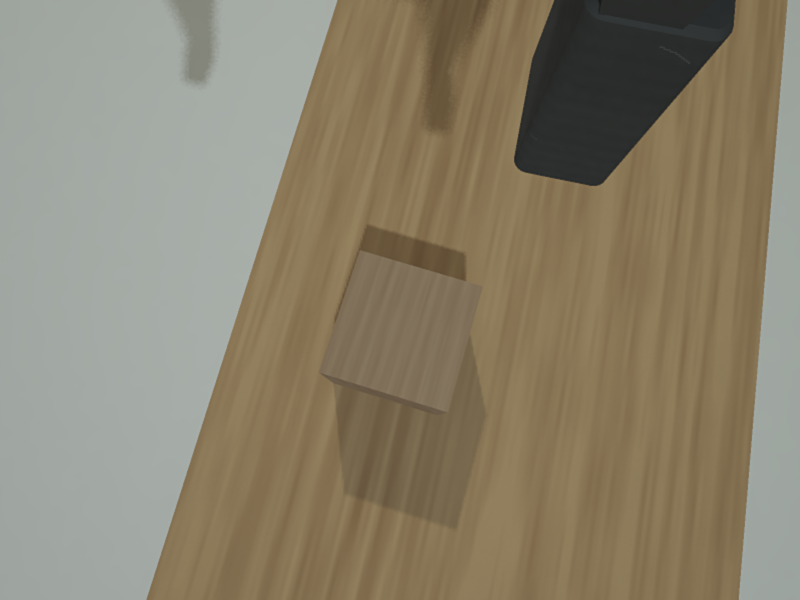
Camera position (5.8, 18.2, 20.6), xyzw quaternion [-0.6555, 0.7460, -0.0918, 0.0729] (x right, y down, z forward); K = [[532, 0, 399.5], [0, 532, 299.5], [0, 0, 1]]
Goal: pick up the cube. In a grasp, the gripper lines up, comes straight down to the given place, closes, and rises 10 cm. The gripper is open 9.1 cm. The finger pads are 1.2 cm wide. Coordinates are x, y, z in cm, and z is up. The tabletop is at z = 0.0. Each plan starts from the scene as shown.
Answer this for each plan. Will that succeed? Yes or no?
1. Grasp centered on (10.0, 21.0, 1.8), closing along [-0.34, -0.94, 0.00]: No
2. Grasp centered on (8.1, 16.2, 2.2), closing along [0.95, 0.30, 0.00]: No
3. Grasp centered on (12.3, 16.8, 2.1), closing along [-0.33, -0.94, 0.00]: No
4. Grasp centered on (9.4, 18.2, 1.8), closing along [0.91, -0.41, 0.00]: Yes
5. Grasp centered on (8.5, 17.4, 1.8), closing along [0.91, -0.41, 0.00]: Yes
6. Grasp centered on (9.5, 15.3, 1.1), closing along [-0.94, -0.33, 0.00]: No
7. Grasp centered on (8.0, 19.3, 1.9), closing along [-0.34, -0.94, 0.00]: Yes
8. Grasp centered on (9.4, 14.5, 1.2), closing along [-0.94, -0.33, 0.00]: No
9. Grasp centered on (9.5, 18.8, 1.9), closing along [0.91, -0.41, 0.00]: Yes
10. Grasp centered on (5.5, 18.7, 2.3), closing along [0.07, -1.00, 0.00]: No
